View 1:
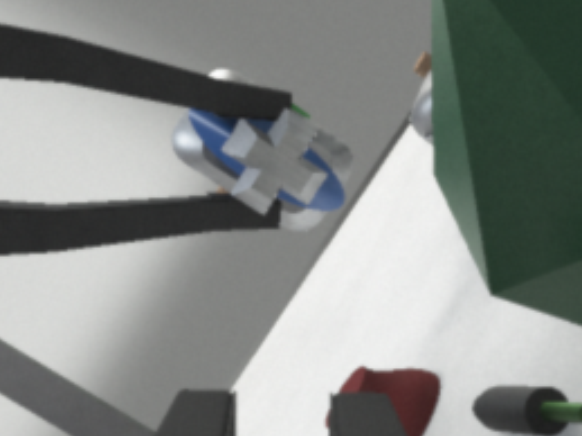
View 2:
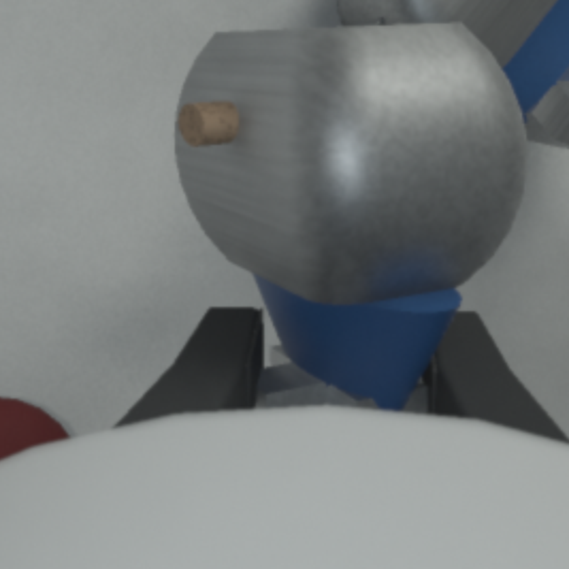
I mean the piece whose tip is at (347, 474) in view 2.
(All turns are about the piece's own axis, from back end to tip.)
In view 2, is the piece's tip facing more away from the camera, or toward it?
away
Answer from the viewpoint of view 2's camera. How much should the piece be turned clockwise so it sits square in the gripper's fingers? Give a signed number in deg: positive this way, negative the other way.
28
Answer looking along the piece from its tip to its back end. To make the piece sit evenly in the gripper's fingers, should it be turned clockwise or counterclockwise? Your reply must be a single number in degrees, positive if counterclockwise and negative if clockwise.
28
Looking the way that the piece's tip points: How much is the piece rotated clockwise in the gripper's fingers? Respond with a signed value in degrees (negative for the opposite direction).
-28
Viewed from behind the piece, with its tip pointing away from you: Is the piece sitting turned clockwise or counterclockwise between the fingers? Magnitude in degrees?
counterclockwise, 28°
